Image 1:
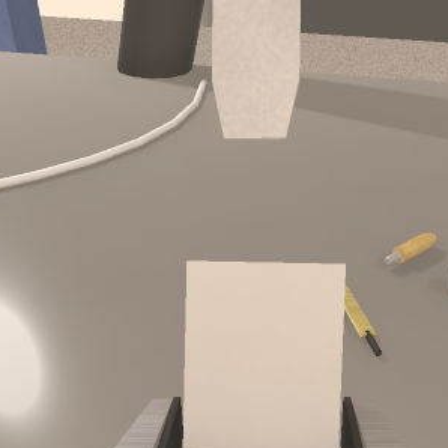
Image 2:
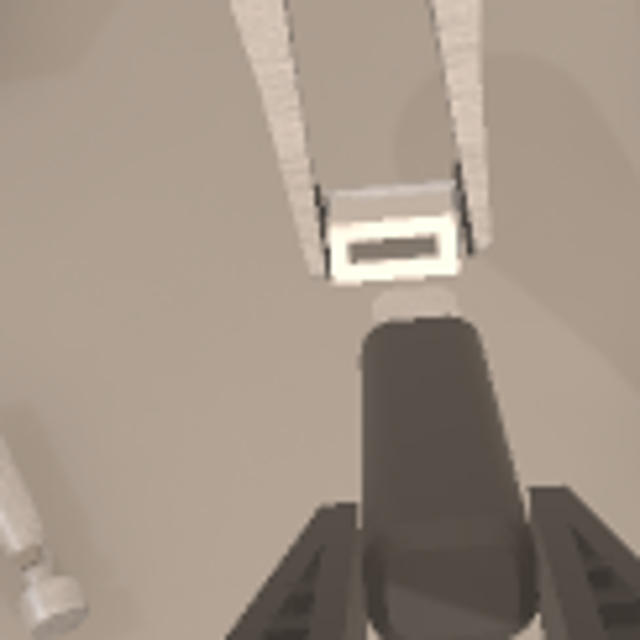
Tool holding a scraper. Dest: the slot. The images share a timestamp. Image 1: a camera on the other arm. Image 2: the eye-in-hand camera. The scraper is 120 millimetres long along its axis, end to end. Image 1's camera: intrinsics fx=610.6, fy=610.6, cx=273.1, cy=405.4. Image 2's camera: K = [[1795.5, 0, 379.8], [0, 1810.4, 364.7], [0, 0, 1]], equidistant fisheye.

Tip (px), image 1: (254, 138)
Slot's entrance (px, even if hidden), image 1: (268, 268)
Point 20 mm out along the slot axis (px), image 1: (273, 119)
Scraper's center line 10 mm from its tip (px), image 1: (255, 66)
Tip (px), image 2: (412, 289)
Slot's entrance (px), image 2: (393, 249)
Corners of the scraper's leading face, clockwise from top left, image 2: (384, 290), (441, 285), (441, 289), (384, 294)
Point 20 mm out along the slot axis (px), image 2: (393, 273)
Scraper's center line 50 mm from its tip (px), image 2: (424, 379)
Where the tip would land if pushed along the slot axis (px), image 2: (411, 267)
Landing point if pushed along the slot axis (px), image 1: (251, 271)

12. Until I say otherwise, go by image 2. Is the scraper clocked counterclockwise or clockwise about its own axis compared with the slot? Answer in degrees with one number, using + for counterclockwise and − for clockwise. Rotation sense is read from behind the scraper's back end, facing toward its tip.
0

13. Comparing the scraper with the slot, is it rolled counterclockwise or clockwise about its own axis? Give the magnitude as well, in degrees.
0°

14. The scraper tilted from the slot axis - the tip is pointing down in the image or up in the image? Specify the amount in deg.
Up, 1°

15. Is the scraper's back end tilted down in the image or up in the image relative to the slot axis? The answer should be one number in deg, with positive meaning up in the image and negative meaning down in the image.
-1

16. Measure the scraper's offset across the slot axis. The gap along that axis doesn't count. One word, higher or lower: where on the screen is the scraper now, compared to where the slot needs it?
lower

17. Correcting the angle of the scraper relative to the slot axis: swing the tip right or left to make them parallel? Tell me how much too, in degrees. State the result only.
Right, 1°
